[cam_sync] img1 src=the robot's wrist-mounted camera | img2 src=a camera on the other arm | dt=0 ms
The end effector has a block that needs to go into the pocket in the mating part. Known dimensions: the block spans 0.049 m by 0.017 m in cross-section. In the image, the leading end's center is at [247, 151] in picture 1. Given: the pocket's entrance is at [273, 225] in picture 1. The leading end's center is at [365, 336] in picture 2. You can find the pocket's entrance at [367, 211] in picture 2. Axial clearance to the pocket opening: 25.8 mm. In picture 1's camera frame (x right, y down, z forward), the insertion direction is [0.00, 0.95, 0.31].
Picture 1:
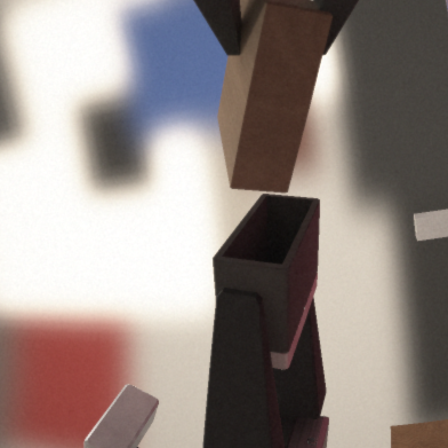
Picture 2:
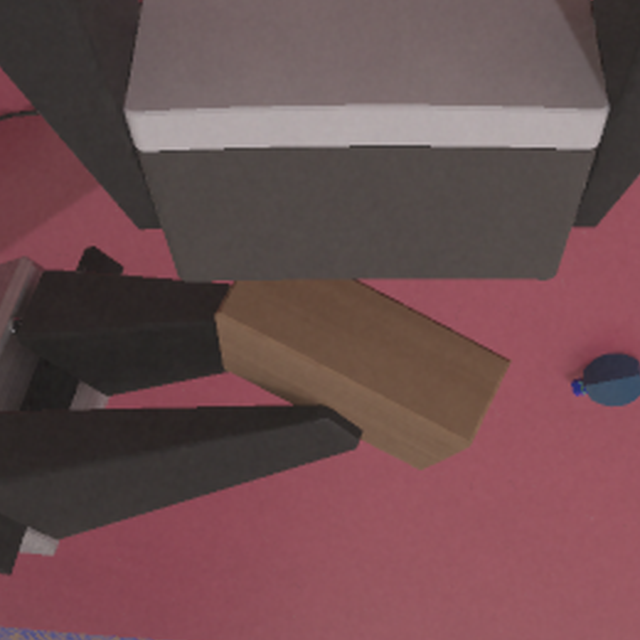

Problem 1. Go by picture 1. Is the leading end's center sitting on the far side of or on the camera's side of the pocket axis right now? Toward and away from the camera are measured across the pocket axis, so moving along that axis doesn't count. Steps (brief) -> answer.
Picture 1: leading end at [247, 151], pocket at [273, 225]
Picture 2: leading end at [365, 336], pocket at [367, 211]
Let g be the gap along the axis, d the offset away from picture 1's camera, and s the offset to the right in picture 1
s ≈ -8.2 mm
In picture 1 it looks 24.1 mm out along the axis: 0.9 g + 0.43 d + 0.01 s = 24.1
In picture 2 it looks -0.3 mm across the axis (right is positive): 0.96 d + 0.29 s = -0.3
Solving: g = 25.8 mm, d = 2.2 mm
So: Far side
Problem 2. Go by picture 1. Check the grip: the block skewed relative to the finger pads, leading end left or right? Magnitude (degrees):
Left, 12 degrees
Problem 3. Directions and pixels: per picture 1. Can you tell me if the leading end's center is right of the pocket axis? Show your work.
Leading end at [247, 151], pocket at [273, 225]
Gap along the axis ≈ 25.8 mm
Pushed straight in, it lands at [249, 222]
Its miss has a component of 23.5 px left
Scale that way ≈ 2.88 px/mm
Offset = 23.5 / 2.88 = 8.2 mm
So: No
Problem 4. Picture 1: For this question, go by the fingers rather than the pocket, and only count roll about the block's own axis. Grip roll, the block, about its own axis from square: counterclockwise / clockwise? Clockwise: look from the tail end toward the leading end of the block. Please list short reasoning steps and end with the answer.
Across its leading end, its midline runs from [224, 149] to [270, 154]
Square in the fingers, that would run from [224, 147] to [270, 156]
So it's rolled about 11° counterclockwise
So: Counterclockwise
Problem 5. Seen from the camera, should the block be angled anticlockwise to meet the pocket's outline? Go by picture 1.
No
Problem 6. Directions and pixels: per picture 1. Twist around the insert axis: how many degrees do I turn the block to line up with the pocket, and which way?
26°, clockwise
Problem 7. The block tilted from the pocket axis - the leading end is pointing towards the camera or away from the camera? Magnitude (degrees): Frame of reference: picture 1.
Away, 10 degrees
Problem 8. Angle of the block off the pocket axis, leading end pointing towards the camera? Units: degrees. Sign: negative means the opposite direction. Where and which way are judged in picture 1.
-10
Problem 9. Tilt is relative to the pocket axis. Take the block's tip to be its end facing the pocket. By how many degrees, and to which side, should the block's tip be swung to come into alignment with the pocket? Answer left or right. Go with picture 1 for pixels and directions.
12 degrees, right
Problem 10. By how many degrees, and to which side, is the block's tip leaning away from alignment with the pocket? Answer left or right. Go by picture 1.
12 degrees, left
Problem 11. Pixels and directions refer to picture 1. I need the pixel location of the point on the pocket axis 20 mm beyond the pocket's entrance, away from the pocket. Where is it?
[272, 170]
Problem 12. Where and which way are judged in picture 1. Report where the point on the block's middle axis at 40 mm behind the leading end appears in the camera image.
[272, 34]
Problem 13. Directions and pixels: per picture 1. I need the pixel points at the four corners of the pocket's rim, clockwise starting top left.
[266, 195], [313, 200], [282, 264], [221, 256]
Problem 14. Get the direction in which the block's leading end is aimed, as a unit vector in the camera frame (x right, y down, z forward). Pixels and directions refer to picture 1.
[-0.21, 0.86, 0.46]
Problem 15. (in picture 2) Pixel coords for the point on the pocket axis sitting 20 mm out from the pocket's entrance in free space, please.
[367, 276]
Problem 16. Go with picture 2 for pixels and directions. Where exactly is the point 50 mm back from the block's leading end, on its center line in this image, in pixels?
[341, 384]
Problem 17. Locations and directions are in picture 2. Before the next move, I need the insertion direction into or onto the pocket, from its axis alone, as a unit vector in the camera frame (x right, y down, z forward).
[0.00, -0.35, -0.94]
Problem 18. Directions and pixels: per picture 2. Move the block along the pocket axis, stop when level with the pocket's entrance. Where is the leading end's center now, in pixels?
[364, 259]
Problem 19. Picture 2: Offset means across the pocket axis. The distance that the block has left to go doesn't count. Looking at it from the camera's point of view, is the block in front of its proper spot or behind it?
front
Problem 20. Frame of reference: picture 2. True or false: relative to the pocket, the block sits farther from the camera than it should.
False
